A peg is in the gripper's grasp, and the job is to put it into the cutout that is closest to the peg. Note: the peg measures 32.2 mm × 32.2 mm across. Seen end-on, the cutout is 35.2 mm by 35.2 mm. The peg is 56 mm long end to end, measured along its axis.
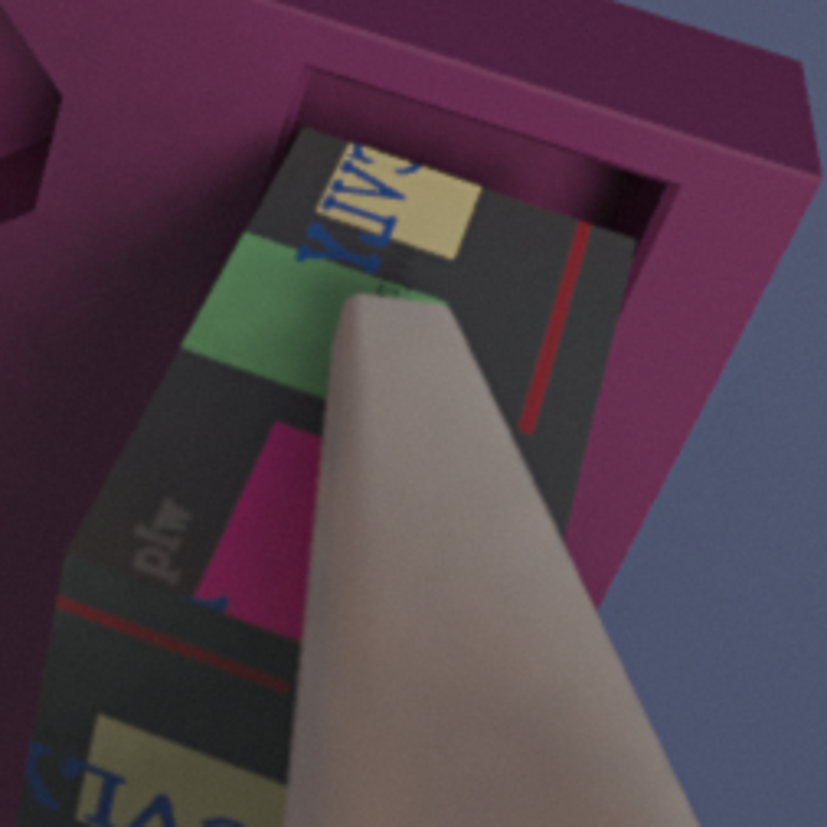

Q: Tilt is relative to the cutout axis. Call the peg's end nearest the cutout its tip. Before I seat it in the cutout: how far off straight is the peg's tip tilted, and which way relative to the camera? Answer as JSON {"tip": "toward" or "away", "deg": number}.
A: {"tip": "toward", "deg": 1.7}
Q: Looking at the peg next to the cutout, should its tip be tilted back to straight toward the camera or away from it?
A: Its tip should be tilted back away from the camera.
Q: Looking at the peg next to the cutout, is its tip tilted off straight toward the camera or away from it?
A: Its tip is tilted off toward the camera.
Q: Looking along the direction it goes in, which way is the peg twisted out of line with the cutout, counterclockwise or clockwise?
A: It's twisted 3.8° counterclockwise out of line.
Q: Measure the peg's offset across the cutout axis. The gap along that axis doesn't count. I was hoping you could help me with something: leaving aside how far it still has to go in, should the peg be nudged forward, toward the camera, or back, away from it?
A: forward
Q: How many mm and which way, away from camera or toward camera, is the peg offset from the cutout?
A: 1.4 mm away from the camera.
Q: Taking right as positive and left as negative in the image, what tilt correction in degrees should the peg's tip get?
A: -8.1°
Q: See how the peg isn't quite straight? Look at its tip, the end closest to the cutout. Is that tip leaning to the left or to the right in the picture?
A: Right
